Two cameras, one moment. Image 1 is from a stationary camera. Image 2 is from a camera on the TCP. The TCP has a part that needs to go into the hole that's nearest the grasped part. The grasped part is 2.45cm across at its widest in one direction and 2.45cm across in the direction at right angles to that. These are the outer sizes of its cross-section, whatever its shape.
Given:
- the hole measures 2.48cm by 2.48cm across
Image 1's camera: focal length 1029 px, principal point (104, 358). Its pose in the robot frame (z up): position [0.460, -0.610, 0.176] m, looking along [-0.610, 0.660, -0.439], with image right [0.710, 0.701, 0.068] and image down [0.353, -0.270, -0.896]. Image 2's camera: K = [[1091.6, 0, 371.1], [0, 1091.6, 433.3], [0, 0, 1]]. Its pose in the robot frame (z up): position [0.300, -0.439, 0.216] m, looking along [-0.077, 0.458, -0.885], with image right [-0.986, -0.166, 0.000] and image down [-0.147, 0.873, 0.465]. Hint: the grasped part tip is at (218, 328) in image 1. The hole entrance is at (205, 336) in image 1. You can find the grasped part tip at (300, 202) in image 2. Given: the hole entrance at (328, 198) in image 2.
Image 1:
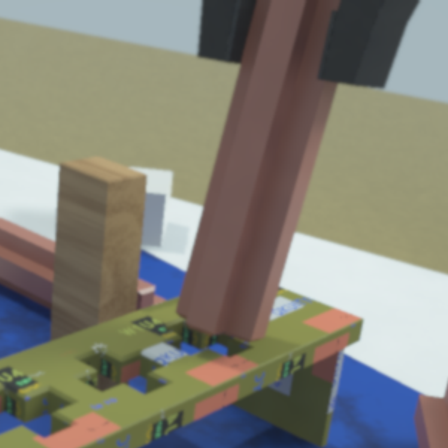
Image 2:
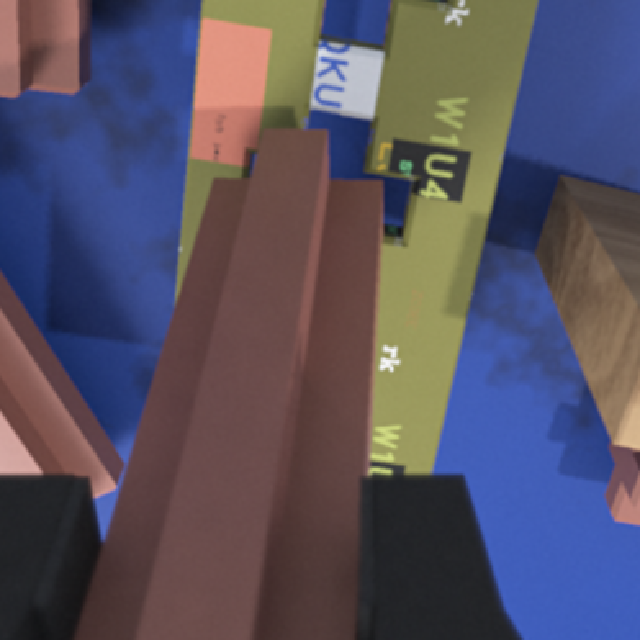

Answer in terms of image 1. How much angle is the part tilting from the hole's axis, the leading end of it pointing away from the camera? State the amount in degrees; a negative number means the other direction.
-11

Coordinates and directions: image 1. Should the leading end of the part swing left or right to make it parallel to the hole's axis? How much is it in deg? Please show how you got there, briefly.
Leading end at (218, 328)
50 mm back along its center line: (266, 153)
If it were straight, that would be at (240, 154)
The difference has a component of 26.5 px right
At about 3.8 px/mm, that's 26.5 / 3.8 = 7.0 mm
Its rear end leans asin(7.0 / 50) = 8° that way, so its leading end points left
Final answer: right, 8°

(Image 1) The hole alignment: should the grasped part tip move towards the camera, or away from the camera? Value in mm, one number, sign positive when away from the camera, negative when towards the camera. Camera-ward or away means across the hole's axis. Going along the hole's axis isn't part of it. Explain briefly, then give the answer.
Image 1: leading end at (218, 328), hole at (205, 336)
Image 2: leading end at (300, 202), hole at (328, 198)
Let g be the gap along the axis, d the offset away from image 1's camera, and s the offset to the right in image 1
s ≈ 3.3 mm
In image 1 it looks 2.6 mm out along the axis: 0.91 g + 0.41 d = 2.6
In image 2 it looks 1.2 mm out along the axis: 0.27 g + 0.79 d + 0.55 s = 1.2
Solving: g = 3.8 mm, d = -2.1 mm
Final answer: 2.1

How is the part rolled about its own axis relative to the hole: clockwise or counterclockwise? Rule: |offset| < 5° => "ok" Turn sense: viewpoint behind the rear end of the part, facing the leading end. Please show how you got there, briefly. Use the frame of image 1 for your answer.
Across its leading end, its midline runs from (185, 316) to (253, 341)
Matched to the hole, that would run from (188, 315) to (249, 341)
So it's rolled about 10° counterclockwise
Final answer: counterclockwise

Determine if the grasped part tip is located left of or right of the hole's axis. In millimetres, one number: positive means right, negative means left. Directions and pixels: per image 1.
3.3

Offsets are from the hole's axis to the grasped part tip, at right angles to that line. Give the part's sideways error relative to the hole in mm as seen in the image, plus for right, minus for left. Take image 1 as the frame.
+3.3 mm

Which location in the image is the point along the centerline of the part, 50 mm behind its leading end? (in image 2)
(262, 423)

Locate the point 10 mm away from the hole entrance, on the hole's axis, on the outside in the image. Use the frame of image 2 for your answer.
(325, 217)

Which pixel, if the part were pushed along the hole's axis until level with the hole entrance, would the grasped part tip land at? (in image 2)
(301, 195)

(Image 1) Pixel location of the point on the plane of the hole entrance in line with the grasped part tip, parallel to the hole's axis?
(216, 340)
